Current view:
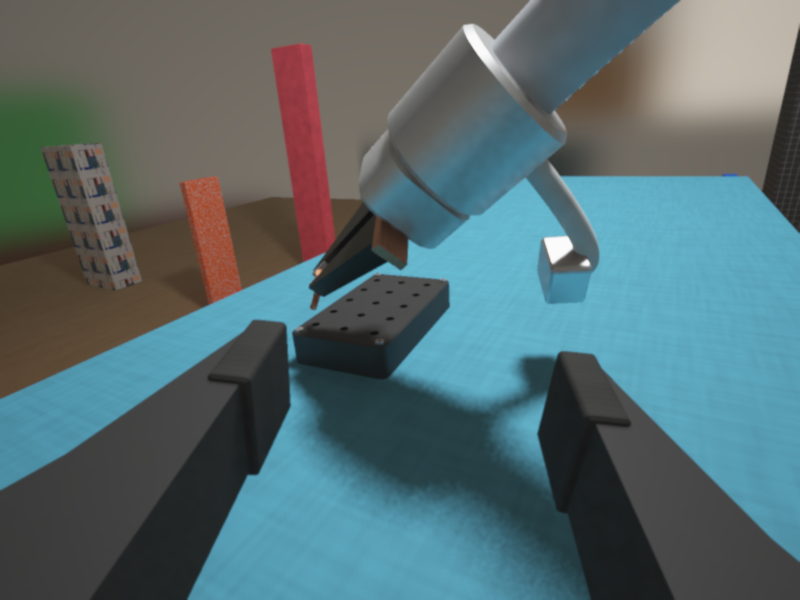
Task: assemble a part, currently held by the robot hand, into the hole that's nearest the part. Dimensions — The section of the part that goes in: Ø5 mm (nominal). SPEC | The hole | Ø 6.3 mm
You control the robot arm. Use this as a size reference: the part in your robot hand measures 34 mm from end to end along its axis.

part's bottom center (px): x=313, y=307
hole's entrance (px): x=315, y=324
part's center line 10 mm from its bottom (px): x=316, y=298
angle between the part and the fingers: 22°
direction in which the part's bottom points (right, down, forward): [-0.31, 0.68, 0.66]

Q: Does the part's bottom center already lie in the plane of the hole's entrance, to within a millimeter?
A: no
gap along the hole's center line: 1.27 cm
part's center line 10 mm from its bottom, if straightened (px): x=311, y=294
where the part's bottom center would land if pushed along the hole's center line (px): x=315, y=324

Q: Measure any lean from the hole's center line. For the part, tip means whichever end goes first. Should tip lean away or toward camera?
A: toward

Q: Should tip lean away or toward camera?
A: toward

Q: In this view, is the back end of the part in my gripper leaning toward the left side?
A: No

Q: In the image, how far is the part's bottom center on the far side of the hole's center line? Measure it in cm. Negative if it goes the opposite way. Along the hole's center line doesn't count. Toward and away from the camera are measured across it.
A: 0.06

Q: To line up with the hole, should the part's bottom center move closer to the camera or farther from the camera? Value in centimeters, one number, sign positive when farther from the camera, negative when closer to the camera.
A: -0.06
